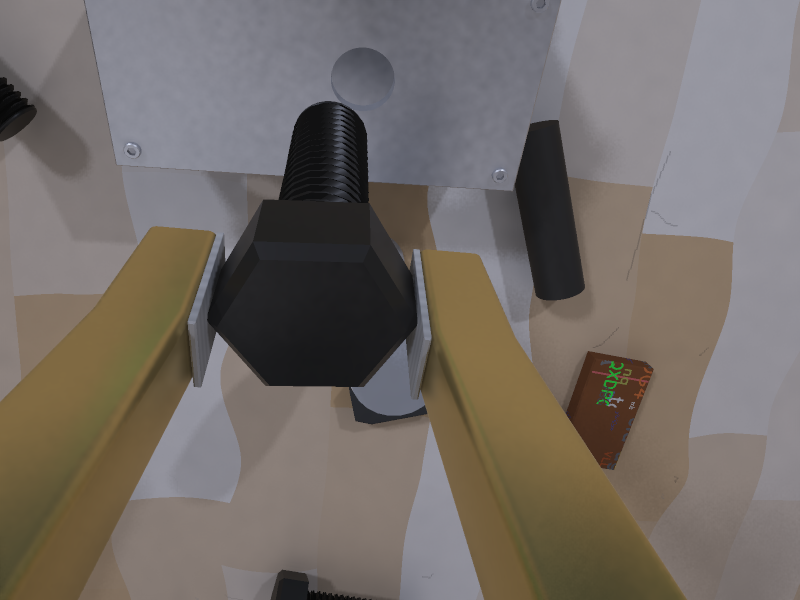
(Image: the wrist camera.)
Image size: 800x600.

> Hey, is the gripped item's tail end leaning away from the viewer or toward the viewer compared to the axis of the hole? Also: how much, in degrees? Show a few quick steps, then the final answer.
If it were straight, the gripped item would be seen about 25° from end-on
It's seen about 23° from end-on
Its tail end leans 25 - 23 = 2° toward the viewer, so its leading end points away from the viewer
Answer: toward, 2°
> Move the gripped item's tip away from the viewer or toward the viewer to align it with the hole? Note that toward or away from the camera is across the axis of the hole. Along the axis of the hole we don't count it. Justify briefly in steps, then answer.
Leading end at x=330, y=135, hole at x=362, y=80
Gap along the axis ≈ 37.2 mm
Pushed straight in, it lands at x=333, y=72
Its miss has a component of 7.0 px toward the viewer
Scale that way ≈ 3.83 px/mm
Offset = 7.0 / 3.83 = 1.8 mm
Answer: away
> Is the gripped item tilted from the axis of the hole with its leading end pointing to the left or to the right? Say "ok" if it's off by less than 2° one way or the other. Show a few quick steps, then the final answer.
Leading end at x=330, y=135
50 mm back along its center line: x=318, y=270
If it were straight, that would be at x=323, y=280
The difference has a component of 4.6 px to the left
At about 6.65 px/mm, that's 4.6 / 6.65 = 0.7 mm
Its tail end leans asin(0.7 / 50) = 1° that way, so its leading end points to the right
Answer: ok
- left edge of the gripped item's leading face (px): x=295, y=134
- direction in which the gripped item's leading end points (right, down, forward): [-0.05, -0.61, 0.79]
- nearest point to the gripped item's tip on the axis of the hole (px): x=366, y=144
